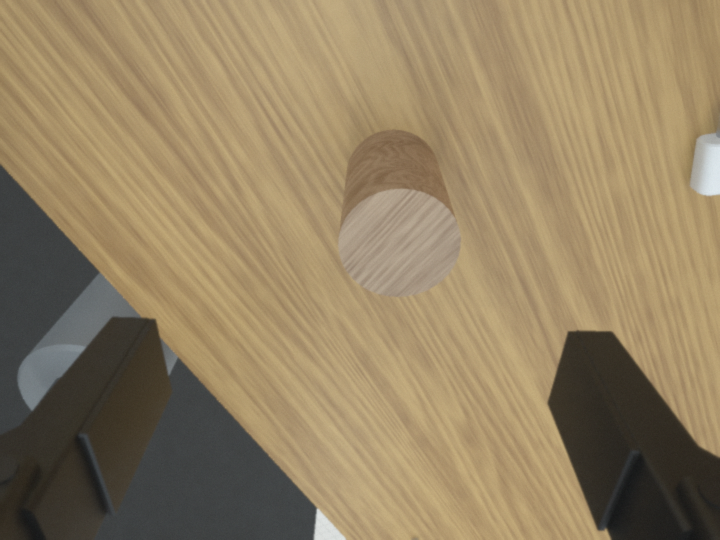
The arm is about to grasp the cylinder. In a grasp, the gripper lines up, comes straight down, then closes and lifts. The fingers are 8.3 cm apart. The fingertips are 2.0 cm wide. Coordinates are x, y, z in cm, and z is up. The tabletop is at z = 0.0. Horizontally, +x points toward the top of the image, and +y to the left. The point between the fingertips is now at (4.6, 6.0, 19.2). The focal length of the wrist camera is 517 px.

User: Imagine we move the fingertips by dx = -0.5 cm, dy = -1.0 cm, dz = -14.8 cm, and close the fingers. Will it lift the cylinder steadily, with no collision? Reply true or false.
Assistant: false

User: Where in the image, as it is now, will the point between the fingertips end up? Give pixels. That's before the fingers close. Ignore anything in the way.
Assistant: (388, 155)

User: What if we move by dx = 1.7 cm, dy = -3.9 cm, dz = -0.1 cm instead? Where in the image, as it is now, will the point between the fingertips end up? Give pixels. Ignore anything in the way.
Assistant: (561, 296)

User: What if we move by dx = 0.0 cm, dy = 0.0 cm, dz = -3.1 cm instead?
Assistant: (362, 284)

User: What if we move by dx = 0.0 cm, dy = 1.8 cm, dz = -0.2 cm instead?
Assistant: (277, 354)

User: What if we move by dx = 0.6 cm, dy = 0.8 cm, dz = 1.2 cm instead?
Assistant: (314, 381)
